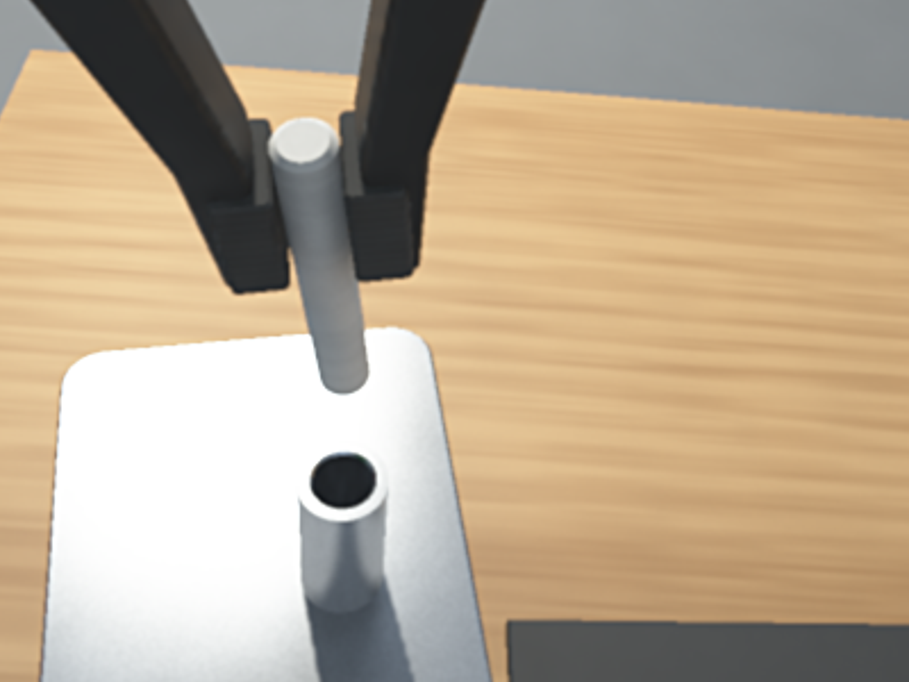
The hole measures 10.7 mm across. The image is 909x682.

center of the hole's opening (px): (342,479)
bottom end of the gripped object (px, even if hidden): (345,375)
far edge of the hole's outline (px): (343,452)
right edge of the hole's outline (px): (374,479)
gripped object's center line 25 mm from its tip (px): (330,291)
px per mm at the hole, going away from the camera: 5.1
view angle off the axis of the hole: 32 degrees
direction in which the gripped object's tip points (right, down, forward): [-0.01, 0.59, 0.81]
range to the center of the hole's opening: 21.9 cm
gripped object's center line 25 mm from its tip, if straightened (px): (346,266)
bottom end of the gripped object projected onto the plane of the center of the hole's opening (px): (343,479)
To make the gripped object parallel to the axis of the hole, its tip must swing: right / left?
left
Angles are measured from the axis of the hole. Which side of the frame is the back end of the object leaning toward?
Left
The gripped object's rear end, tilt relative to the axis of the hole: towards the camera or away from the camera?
towards
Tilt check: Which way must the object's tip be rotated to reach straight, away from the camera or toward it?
The tip must be rotated 10° toward the camera.
